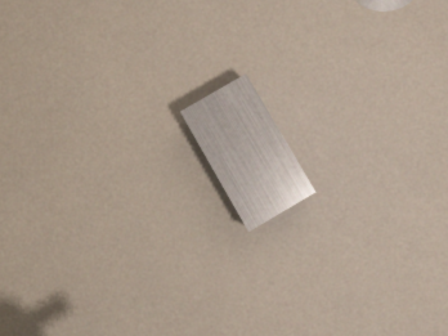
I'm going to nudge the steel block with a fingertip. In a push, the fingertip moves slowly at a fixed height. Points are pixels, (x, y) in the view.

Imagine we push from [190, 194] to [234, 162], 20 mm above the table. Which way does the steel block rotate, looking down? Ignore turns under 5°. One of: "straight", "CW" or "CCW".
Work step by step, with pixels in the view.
In the view, it goes mostly right.
The center of mass is at [248, 152].
The push's line passes through the center of mass.
Pushing right, through the center of mass, slides it with almost no turn.
Answer: straight
